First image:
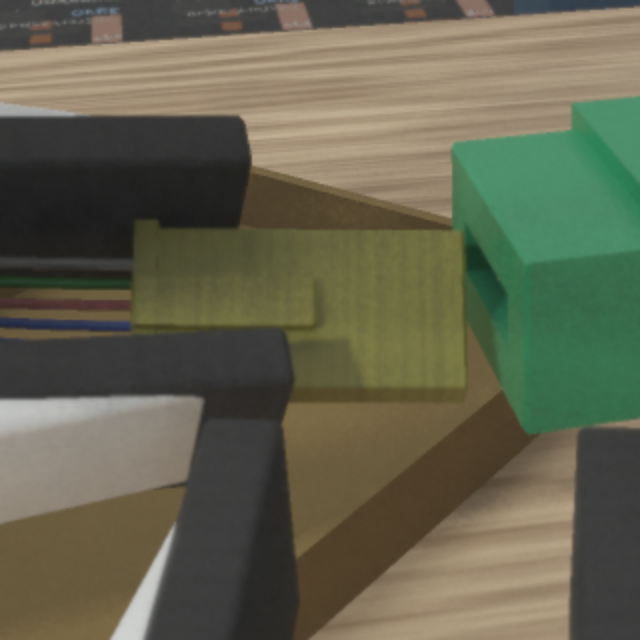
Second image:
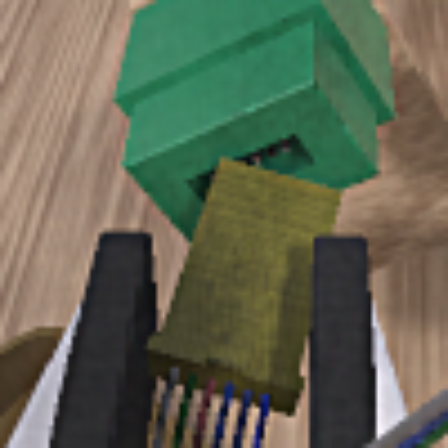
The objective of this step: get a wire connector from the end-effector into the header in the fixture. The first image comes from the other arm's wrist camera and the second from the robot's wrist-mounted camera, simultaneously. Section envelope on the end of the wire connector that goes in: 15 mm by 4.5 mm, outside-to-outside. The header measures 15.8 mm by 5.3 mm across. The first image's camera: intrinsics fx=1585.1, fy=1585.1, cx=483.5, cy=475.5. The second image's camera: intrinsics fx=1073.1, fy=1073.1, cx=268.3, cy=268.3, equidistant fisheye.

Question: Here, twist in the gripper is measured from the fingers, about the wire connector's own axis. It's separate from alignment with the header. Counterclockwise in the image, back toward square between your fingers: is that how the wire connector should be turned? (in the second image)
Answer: Yes
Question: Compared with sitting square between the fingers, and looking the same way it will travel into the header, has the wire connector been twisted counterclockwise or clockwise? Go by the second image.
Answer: clockwise
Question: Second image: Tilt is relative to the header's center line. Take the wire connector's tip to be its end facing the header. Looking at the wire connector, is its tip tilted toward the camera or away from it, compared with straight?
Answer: toward
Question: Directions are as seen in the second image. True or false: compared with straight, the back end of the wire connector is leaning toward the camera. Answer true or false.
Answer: false
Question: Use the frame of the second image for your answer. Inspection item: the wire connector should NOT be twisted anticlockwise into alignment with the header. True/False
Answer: False
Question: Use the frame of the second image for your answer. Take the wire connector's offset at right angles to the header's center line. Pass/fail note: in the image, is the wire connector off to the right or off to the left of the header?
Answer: Off to the right
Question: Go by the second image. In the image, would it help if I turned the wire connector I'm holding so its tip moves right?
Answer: No
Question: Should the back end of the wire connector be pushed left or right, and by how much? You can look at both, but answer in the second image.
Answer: Right, 10.1°
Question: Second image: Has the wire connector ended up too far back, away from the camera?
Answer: No
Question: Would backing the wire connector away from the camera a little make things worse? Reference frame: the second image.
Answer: No
